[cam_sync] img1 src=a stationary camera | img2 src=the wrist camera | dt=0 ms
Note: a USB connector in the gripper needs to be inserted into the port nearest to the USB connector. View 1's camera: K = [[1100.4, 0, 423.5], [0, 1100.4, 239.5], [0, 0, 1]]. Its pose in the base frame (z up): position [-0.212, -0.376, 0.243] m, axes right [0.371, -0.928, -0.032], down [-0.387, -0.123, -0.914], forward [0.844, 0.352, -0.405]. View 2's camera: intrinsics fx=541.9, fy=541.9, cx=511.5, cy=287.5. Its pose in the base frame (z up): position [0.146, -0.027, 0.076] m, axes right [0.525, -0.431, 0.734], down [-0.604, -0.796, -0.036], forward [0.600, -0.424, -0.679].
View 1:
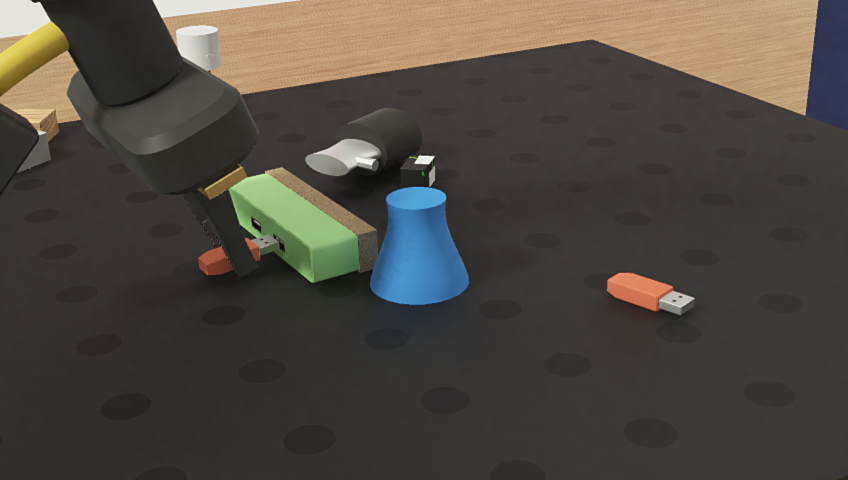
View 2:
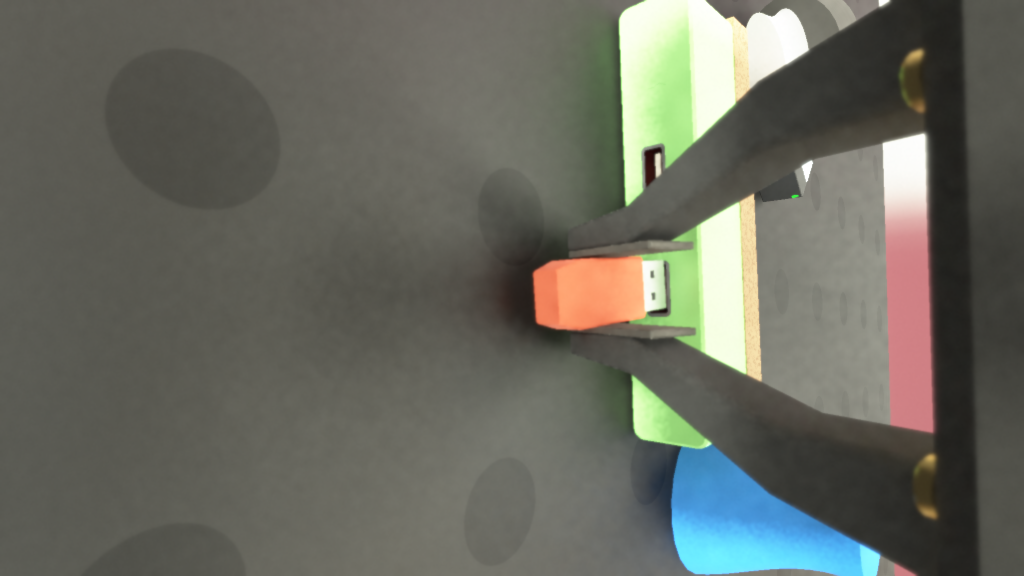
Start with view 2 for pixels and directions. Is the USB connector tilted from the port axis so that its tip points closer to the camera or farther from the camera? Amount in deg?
3° closer
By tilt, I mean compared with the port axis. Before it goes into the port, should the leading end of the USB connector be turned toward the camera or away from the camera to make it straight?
away
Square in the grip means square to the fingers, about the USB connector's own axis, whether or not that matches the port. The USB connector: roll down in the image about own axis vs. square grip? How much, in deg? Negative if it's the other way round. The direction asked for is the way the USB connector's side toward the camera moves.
0
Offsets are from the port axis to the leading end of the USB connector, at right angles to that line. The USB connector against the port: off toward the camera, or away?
toward the camera
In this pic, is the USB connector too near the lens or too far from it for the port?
Too near
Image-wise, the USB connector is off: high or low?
High
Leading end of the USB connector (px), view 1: (274, 241)
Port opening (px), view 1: (279, 242)
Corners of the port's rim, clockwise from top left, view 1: (273, 234), (283, 242), (284, 251), (274, 243)
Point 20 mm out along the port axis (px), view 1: (243, 252)
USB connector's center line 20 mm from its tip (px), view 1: (240, 253)
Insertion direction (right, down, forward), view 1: [0.85, -0.24, 0.47]
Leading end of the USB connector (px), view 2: (657, 284)
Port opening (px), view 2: (658, 288)
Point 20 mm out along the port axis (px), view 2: (615, 289)
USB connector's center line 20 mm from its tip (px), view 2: (609, 289)
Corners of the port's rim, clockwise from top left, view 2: (648, 264), (666, 263), (668, 313), (650, 313)
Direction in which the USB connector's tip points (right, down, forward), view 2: [0.72, -0.07, 0.69]
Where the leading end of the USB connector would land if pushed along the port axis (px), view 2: (661, 284)
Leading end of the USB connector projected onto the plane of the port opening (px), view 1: (277, 240)
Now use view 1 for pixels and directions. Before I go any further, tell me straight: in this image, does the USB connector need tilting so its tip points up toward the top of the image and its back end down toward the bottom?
No
